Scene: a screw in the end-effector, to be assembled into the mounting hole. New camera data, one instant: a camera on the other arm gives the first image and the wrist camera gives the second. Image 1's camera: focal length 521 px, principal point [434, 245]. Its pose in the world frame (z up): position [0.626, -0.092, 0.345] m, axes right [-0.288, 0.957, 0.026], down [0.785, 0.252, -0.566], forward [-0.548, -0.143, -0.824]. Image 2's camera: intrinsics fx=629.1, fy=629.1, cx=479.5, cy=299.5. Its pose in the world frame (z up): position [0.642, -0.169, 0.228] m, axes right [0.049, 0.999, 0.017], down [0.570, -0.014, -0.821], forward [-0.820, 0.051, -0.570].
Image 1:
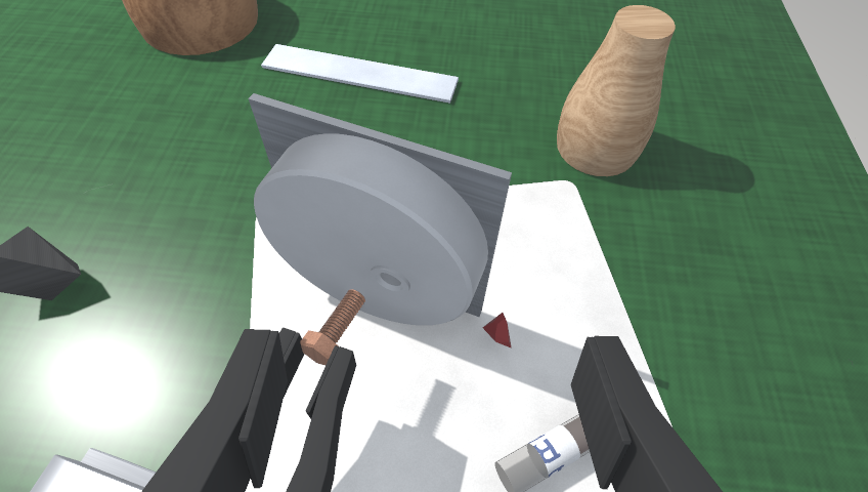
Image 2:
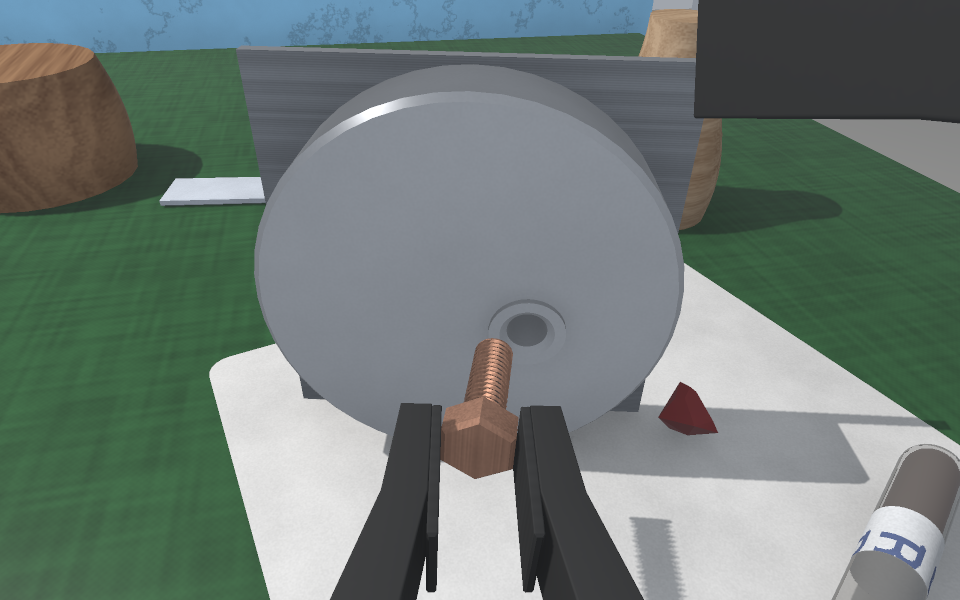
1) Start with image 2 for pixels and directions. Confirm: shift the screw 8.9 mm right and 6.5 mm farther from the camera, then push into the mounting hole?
Not yet. Tilt the screw's back end 4° right and 4° farther from the camera, pivoting on its tip. Then make that move, and push it straight in.

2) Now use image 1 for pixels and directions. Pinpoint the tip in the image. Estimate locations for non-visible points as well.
[357, 295]

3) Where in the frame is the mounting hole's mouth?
[389, 282]

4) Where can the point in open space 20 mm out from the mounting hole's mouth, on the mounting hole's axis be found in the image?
[371, 315]

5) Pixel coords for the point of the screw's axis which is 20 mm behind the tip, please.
[333, 328]

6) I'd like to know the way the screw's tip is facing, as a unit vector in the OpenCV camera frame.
[0.44, -0.70, 0.56]

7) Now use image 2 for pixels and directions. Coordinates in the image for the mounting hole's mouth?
[527, 335]

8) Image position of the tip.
[493, 353]

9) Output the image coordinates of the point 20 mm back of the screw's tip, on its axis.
[485, 404]

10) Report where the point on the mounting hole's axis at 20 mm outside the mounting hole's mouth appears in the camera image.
[528, 383]

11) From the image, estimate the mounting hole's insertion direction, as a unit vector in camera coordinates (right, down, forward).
[0.04, -0.57, 0.82]

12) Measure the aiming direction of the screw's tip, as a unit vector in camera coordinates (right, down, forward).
[0.12, -0.51, 0.85]

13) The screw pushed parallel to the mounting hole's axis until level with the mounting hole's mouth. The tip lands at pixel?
[495, 316]

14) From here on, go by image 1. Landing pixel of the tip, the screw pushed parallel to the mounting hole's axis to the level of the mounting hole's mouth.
[371, 269]
